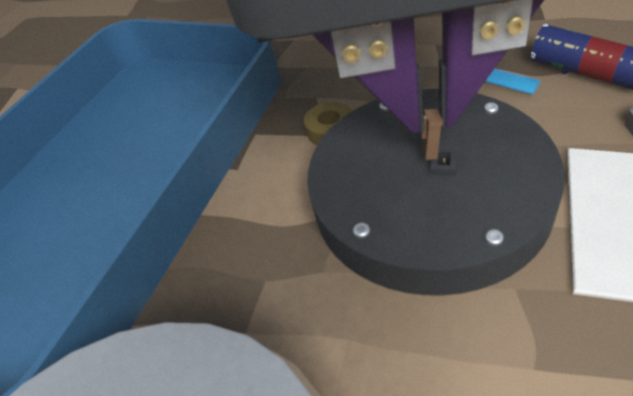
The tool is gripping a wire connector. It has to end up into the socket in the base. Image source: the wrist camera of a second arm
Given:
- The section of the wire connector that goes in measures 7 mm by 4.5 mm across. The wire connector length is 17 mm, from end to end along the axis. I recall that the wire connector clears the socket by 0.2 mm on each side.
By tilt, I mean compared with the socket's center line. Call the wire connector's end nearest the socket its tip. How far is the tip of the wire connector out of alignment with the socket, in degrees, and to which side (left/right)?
5 degrees, left
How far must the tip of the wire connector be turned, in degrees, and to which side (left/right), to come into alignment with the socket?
5 degrees, right
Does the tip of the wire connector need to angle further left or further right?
Further right
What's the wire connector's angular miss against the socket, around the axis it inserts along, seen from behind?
16 degrees counterclockwise
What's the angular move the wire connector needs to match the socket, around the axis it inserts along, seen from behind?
16 degrees clockwise
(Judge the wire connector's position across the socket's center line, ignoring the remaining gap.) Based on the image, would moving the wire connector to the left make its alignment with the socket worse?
Yes
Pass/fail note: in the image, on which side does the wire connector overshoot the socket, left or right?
Left
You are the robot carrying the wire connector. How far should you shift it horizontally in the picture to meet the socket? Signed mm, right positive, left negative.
+6 mm
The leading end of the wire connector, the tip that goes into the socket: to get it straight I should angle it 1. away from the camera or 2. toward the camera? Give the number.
1
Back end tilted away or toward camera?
away
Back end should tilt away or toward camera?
toward
